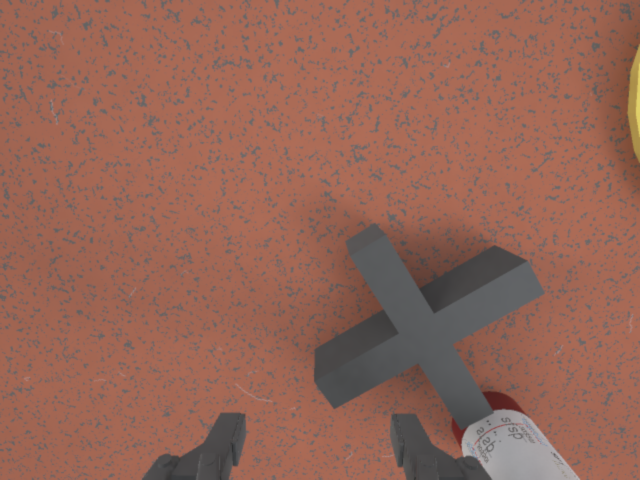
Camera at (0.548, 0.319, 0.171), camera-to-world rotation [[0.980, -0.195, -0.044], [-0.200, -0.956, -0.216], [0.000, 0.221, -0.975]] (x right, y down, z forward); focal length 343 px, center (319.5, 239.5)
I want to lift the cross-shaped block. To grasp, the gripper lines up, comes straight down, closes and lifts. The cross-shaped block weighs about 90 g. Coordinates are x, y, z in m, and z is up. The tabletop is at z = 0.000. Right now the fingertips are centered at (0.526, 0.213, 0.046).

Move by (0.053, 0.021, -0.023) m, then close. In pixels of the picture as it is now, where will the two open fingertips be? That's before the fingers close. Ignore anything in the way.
(355, 330) and (485, 330)

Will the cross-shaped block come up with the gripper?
Yes.
